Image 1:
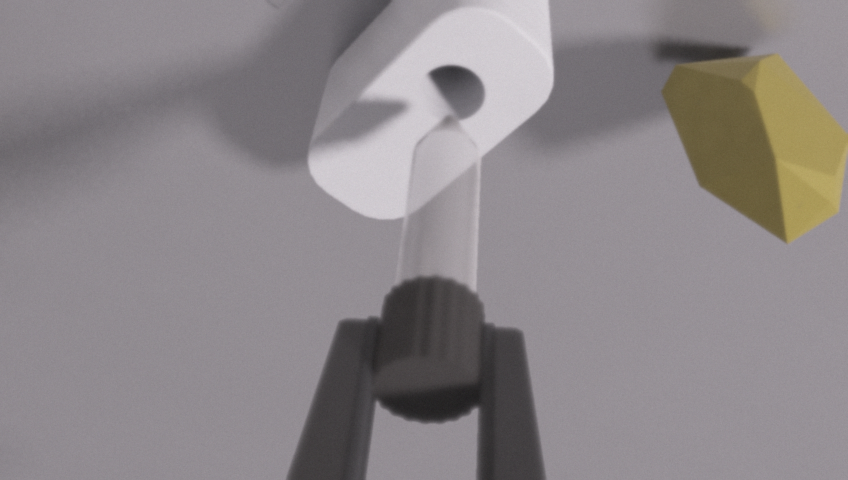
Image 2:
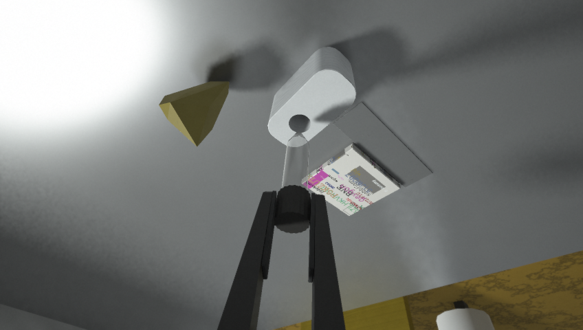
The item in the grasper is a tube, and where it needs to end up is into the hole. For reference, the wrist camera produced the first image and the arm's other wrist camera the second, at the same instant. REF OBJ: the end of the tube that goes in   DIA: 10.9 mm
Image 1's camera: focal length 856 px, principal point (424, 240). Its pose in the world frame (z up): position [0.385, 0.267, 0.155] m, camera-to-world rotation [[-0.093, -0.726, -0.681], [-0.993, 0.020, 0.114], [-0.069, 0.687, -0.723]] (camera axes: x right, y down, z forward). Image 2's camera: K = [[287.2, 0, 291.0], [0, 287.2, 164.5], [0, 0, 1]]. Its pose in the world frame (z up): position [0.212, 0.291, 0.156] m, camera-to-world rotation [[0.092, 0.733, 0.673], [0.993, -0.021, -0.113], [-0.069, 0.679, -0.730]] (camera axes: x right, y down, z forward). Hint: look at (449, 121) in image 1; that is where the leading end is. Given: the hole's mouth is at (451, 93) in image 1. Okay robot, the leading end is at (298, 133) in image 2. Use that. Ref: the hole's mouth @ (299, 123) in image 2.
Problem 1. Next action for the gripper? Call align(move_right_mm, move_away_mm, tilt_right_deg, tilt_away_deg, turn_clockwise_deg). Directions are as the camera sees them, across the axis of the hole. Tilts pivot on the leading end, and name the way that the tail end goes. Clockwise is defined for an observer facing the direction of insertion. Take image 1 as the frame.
align(0.0, 0.1, 0, 0, 0)
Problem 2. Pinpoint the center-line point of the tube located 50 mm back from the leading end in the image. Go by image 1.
(429, 352)
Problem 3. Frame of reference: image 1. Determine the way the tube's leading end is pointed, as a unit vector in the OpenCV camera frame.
[0.07, -0.69, 0.72]
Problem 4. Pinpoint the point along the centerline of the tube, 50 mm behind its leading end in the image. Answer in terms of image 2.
(292, 210)
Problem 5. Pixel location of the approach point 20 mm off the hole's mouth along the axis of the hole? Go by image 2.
(297, 147)
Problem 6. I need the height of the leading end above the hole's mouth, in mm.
8.5 mm
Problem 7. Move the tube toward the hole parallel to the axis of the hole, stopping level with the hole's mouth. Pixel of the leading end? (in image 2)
(299, 123)
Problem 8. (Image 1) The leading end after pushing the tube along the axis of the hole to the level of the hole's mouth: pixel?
(451, 93)
